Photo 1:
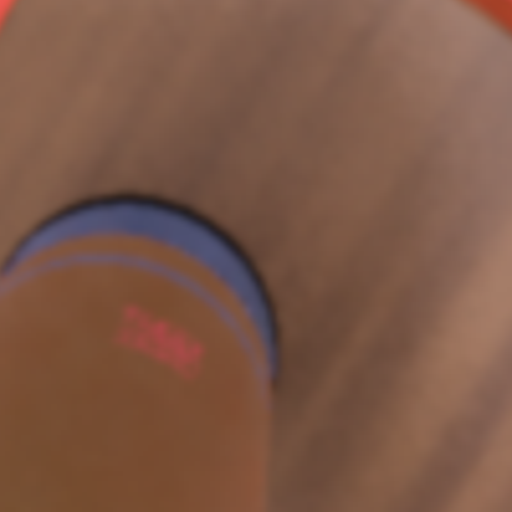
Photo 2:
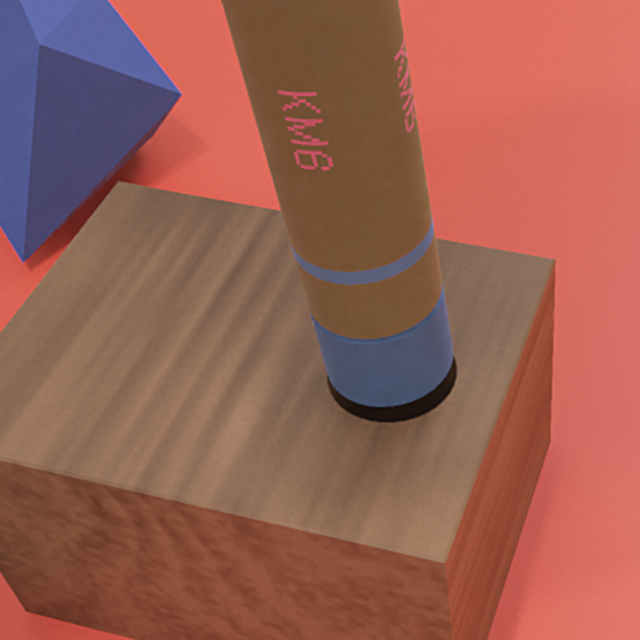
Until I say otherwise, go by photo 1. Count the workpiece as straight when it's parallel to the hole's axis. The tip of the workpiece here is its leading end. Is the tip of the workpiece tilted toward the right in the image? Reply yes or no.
no

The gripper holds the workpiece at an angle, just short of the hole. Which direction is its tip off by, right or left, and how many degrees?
Left, 3 degrees

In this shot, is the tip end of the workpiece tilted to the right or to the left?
It's tilted to the left.
